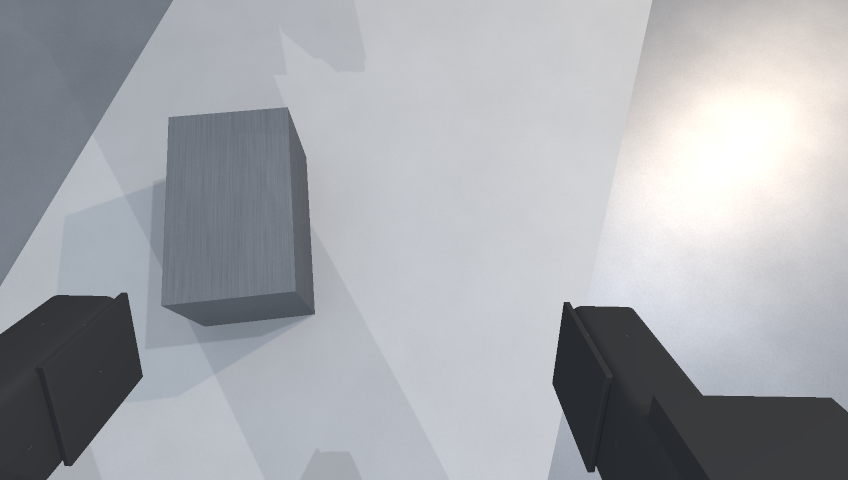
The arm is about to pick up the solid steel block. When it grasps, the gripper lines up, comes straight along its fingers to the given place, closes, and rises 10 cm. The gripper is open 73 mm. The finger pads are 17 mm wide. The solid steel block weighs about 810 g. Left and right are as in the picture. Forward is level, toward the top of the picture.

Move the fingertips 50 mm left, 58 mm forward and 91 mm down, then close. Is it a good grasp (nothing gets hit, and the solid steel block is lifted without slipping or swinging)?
Yes

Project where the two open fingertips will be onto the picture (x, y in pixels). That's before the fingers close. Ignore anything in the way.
[144, 215] and [343, 220]

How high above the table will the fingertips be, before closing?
17 mm
